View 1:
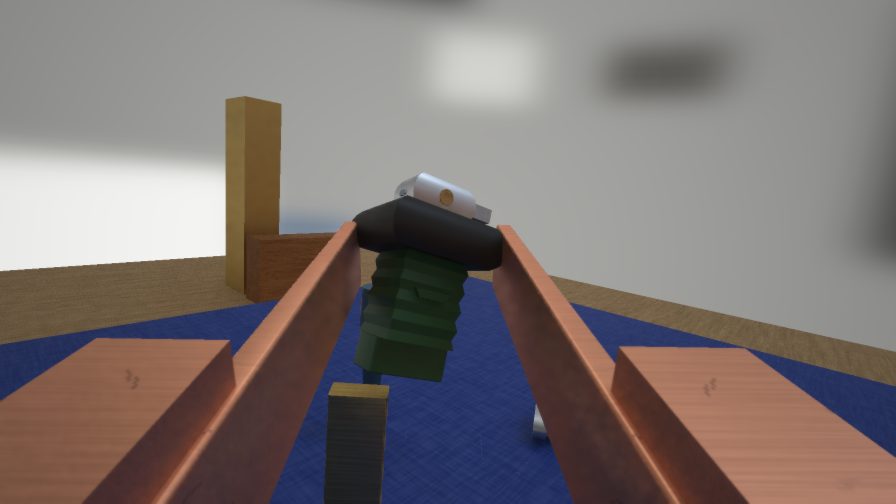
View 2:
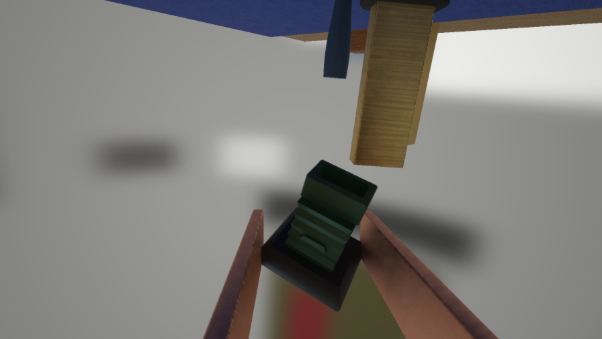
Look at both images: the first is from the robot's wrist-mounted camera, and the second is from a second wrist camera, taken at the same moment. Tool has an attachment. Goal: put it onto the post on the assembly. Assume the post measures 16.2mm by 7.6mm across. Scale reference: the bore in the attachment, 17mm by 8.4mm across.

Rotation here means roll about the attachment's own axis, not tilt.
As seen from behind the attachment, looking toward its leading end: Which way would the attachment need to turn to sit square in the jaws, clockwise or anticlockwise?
clockwise

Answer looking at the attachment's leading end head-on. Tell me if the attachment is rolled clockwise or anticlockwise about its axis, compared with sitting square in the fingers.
clockwise

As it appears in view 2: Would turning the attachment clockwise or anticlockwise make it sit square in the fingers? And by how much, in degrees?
anticlockwise, 29.5°
